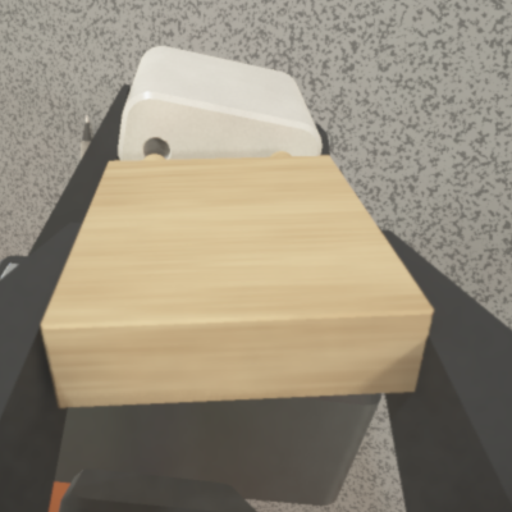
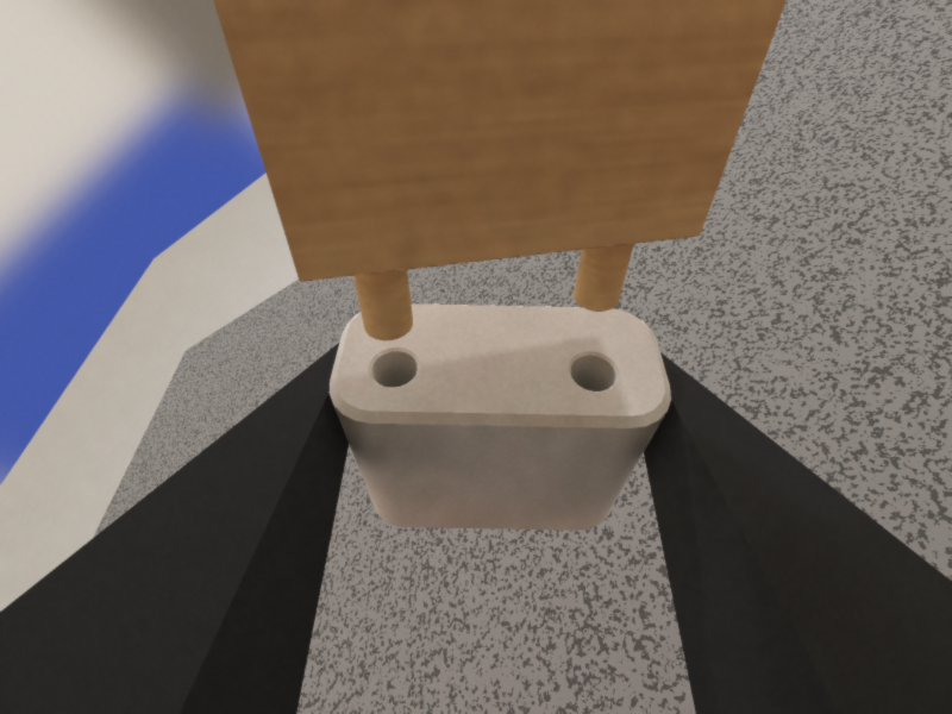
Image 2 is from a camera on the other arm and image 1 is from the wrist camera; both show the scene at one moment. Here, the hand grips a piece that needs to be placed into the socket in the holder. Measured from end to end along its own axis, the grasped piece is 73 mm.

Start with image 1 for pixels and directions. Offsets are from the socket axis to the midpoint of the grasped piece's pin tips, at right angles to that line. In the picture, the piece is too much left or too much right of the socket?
Too much right
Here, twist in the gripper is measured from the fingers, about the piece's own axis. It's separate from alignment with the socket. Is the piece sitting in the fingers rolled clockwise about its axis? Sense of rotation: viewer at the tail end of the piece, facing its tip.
No
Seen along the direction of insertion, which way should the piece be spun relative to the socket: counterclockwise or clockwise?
It should be spun clockwise.
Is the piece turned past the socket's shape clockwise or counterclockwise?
counterclockwise
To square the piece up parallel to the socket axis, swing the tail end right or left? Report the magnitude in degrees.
Left, 1°
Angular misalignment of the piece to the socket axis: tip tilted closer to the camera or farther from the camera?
Farther
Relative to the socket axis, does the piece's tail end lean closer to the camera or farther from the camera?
Closer
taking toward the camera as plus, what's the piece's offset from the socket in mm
+4 mm
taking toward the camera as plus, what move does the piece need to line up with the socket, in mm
-4 mm
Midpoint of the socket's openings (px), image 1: (214, 162)
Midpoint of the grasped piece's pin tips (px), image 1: (218, 164)
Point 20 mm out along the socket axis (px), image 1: (215, 199)
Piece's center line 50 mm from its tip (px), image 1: (229, 268)
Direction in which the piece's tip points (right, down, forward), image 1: [-0.05, -0.46, 0.88]
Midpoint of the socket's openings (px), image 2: (494, 369)
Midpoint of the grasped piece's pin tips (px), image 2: (496, 313)
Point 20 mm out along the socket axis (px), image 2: (499, 274)
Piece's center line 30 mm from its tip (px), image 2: (504, 97)
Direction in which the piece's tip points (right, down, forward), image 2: [-0.01, 0.72, 0.70]
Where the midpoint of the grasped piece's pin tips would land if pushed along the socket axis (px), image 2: (493, 350)
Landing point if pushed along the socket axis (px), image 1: (217, 149)
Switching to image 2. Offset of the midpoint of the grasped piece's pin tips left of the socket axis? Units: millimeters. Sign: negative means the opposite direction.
0
